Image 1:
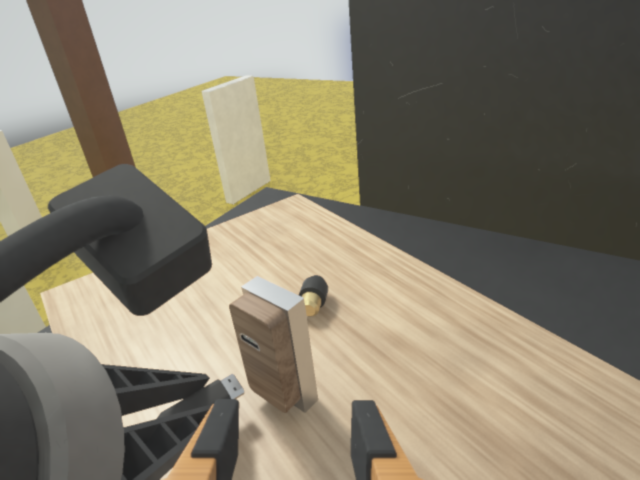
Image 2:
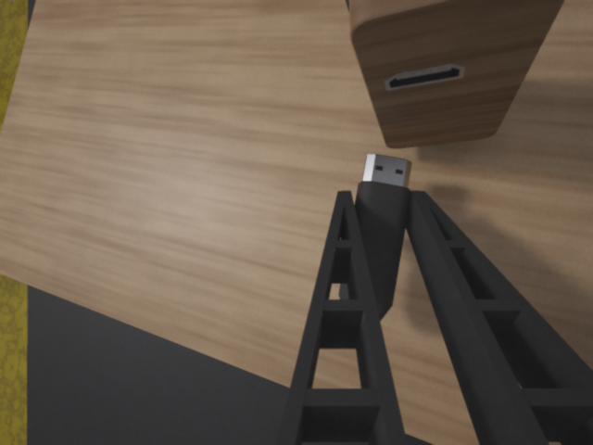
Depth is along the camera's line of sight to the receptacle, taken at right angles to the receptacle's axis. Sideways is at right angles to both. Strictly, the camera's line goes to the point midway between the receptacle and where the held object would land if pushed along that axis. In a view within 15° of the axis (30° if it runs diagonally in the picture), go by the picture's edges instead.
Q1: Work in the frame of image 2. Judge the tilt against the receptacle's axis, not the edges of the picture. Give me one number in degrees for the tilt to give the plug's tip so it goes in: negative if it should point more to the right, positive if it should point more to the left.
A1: +12°
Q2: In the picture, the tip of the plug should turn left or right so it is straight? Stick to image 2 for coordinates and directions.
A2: left
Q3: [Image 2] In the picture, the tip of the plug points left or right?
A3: right
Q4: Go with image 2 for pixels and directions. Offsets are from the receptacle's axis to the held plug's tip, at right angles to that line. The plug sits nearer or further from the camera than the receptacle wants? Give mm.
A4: Further, 33.8 mm.
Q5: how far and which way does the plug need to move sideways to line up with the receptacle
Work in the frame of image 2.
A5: 9.1 mm right
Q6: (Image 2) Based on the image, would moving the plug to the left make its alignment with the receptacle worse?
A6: Yes
